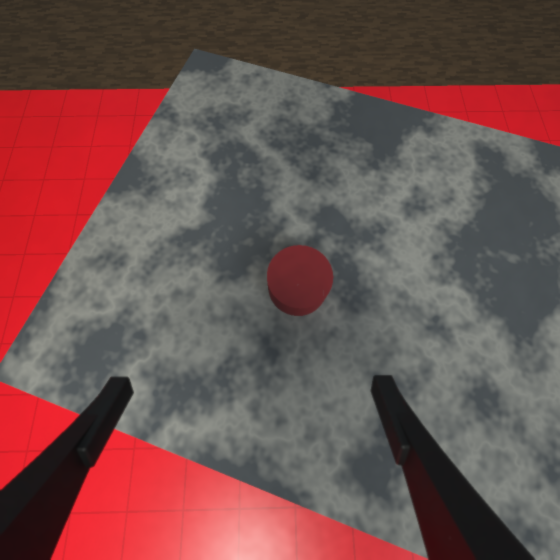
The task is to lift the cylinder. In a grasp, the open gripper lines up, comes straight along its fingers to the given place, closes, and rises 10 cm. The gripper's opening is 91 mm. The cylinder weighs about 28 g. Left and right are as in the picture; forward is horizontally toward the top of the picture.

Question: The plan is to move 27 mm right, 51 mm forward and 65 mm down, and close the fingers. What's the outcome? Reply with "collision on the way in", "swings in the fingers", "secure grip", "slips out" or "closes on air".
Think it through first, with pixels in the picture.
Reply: Open fingertips: (234, 296) and (375, 295)
Their height above the table: 9 mm
Way in: clear.
The fingers overlap it by 19 mm from their tips.
Width at the pads: 37 mm
Once gripped, the pads press on it about 25° from head-on.
Weight: about 28 g
Center of mass: (298, 281)
The pads can hold that.
Answer: secure grip
